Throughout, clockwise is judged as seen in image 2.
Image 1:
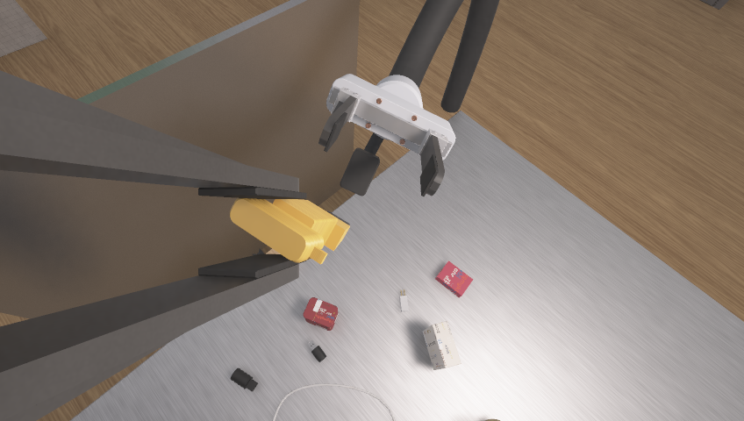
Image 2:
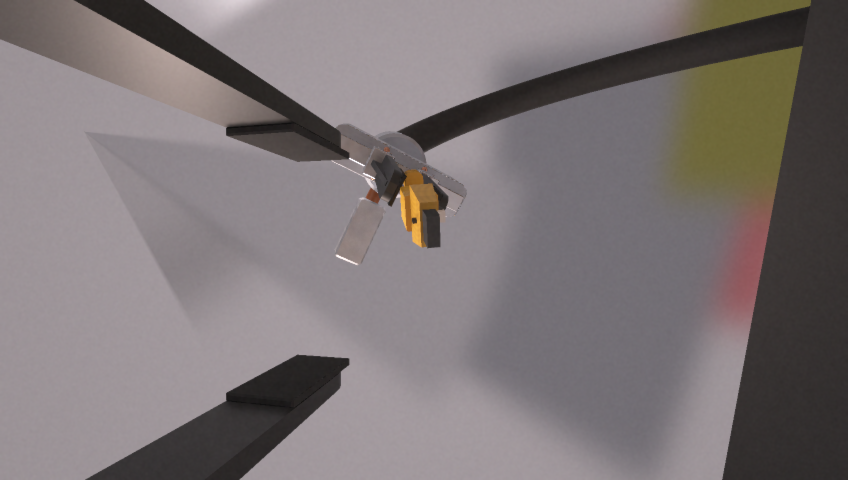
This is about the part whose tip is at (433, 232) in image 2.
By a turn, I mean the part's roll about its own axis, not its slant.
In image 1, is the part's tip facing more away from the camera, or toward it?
Away

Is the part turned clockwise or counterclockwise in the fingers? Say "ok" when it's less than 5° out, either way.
Counterclockwise

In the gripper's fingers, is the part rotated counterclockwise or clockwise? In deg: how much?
30° counterclockwise
